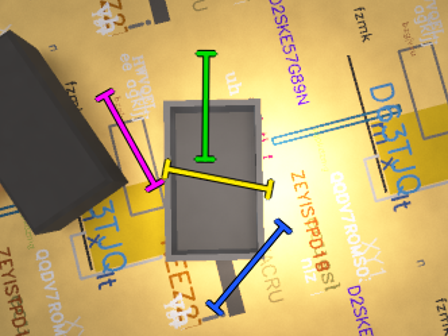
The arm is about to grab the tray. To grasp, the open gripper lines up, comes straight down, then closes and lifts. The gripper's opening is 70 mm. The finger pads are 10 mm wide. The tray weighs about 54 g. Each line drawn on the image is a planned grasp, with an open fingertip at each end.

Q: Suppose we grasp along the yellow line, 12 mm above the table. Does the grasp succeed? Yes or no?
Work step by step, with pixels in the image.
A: Open fingertips: [166, 168] and [269, 189]
Way in: clear.
The fingers overlap it by 24 mm from their tips.
Width at the pads: 64 mm
Once gripped, the pads press on it about 10° from head-on.
Weight: about 54 g
Center of mass: [215, 180], 1 mm horizontally from the middle of where it's gripped
The pads can hold that.
Answer: Yes
